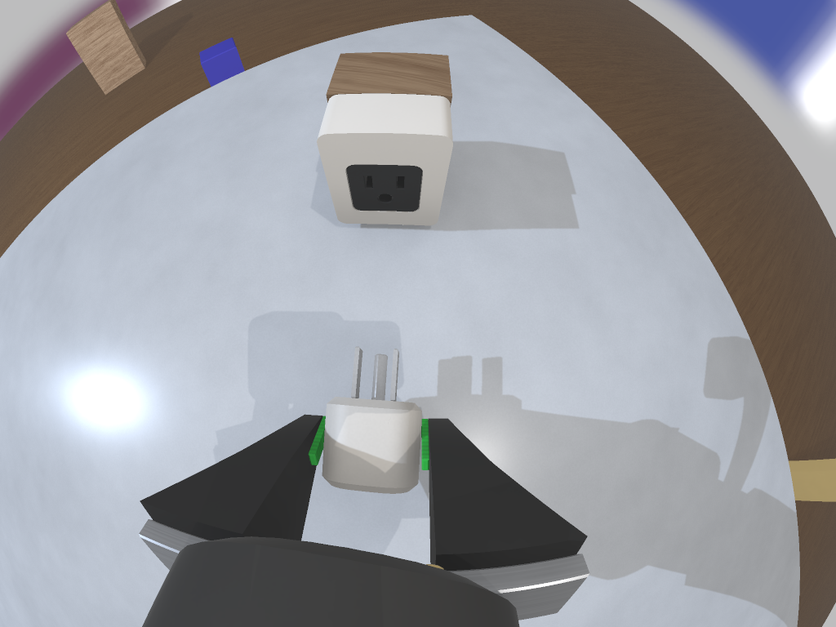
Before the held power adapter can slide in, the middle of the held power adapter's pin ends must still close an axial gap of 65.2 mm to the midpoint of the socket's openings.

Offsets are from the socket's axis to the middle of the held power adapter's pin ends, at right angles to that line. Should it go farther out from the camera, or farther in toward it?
Farther in toward the camera, 4.7 mm.
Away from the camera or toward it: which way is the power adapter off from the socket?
away
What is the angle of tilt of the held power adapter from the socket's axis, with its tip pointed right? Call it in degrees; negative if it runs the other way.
2
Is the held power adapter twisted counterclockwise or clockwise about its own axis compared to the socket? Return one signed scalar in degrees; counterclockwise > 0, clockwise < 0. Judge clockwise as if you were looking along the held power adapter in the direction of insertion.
3
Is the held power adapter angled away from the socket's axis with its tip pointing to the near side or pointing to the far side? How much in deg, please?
0°
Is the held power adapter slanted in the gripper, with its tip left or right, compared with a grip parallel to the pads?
right
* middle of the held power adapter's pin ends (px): (379, 352)
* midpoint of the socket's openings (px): (384, 190)
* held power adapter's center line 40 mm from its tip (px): (371, 466)
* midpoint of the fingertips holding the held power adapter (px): (375, 423)
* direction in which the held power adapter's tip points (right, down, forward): [0.05, -0.95, 0.30]
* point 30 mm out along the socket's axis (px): (380, 254)
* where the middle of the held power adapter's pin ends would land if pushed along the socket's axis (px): (388, 197)
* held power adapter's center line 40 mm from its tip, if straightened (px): (376, 466)
